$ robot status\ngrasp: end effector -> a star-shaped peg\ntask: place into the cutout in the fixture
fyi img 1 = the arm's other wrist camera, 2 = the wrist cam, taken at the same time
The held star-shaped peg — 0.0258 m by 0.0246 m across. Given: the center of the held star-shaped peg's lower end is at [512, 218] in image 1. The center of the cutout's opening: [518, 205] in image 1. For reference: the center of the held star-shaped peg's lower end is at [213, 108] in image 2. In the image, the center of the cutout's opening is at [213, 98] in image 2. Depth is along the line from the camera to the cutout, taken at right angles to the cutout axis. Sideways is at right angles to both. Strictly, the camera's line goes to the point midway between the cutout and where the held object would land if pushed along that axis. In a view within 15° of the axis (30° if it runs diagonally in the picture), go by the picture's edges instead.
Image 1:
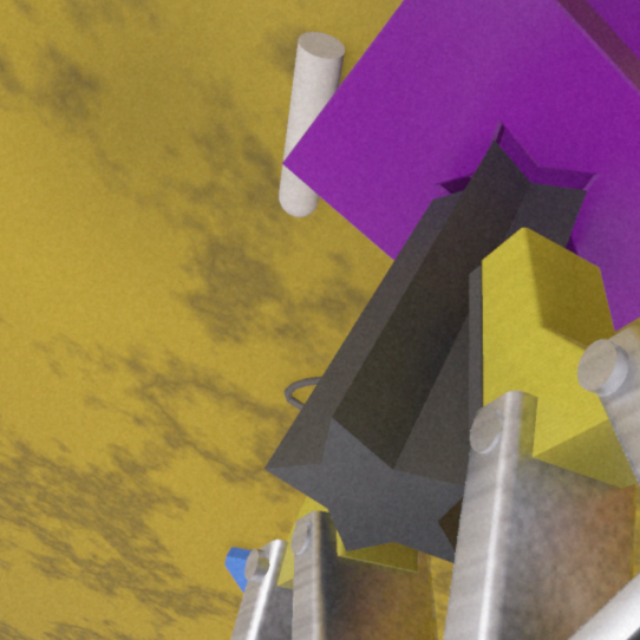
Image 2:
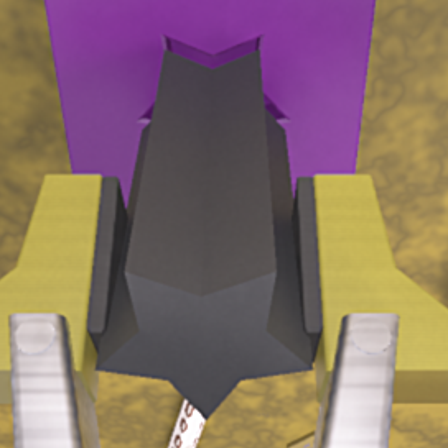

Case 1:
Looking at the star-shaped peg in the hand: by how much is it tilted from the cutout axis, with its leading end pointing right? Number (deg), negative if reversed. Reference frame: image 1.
0.0

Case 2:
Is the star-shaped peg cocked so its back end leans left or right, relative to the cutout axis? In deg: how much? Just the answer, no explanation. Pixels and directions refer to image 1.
0.0 degrees

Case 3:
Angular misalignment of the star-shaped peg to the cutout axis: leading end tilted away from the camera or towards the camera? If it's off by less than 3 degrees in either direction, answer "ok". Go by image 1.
ok

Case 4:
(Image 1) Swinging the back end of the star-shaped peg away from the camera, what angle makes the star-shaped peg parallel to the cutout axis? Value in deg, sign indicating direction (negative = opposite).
0.0
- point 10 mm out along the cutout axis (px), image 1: [501, 239]
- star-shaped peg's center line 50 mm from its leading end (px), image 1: [401, 447]
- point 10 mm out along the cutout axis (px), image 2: [212, 125]
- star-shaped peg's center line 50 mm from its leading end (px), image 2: [205, 297]
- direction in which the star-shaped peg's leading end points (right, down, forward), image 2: [0.00, -0.63, 0.78]
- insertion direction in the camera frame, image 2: [0.00, -0.63, 0.78]
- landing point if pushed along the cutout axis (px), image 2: [213, 98]
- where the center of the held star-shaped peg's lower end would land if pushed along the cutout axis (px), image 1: [518, 205]

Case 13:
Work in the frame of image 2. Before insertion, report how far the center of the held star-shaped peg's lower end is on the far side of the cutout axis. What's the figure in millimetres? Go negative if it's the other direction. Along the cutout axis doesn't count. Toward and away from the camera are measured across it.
0

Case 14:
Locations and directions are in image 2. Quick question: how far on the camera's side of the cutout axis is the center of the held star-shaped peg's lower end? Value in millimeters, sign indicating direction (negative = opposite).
0
